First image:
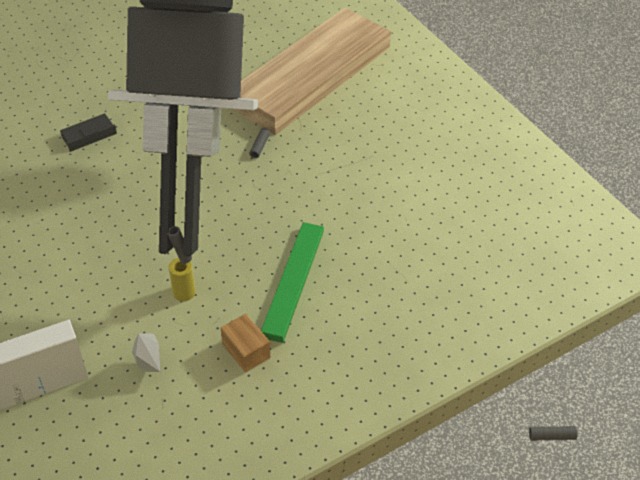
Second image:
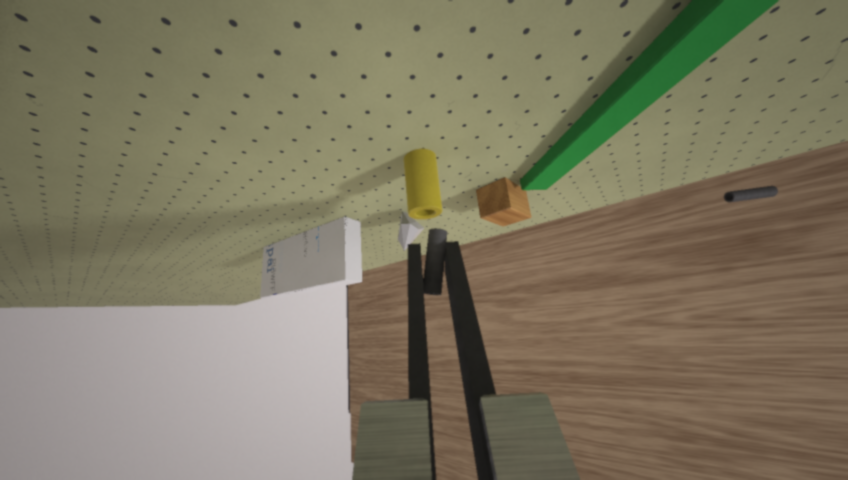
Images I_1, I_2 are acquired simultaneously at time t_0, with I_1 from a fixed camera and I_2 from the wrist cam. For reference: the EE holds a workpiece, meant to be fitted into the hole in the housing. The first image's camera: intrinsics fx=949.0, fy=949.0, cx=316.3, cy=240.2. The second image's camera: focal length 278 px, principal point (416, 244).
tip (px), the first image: (186, 258)
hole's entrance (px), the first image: (180, 266)
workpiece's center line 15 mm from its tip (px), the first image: (179, 244)
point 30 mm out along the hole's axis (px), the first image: (175, 236)
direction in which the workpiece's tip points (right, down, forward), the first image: [0.19, 0.66, 0.73]
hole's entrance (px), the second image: (425, 213)
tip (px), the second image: (438, 231)
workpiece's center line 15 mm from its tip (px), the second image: (434, 263)
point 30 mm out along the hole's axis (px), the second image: (431, 278)
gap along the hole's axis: 8.9 mm
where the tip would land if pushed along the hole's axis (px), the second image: (436, 213)
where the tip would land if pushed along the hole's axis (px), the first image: (187, 267)
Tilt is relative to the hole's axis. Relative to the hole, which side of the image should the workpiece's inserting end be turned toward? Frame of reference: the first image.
Left
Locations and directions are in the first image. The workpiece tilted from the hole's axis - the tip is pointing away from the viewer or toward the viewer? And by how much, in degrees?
toward, 4°
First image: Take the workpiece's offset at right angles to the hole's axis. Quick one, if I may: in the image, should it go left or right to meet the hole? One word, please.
left
